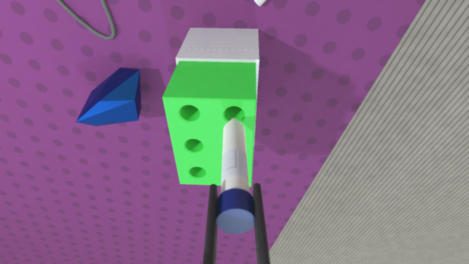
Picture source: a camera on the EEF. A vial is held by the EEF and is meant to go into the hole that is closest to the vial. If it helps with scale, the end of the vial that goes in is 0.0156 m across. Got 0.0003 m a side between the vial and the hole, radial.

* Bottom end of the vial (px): (234, 120)
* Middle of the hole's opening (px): (234, 115)
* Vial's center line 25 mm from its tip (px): (234, 138)
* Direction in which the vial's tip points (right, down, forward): [-0.01, -0.55, 0.83]
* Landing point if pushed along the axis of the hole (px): (234, 116)
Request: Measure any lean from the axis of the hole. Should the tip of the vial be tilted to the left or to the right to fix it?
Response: The tip should be tilted to the right.
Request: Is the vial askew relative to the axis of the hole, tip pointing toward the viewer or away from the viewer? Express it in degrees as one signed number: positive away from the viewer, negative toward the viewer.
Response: 7
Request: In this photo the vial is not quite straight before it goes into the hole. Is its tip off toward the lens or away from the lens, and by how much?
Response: Away from the lens, 7°
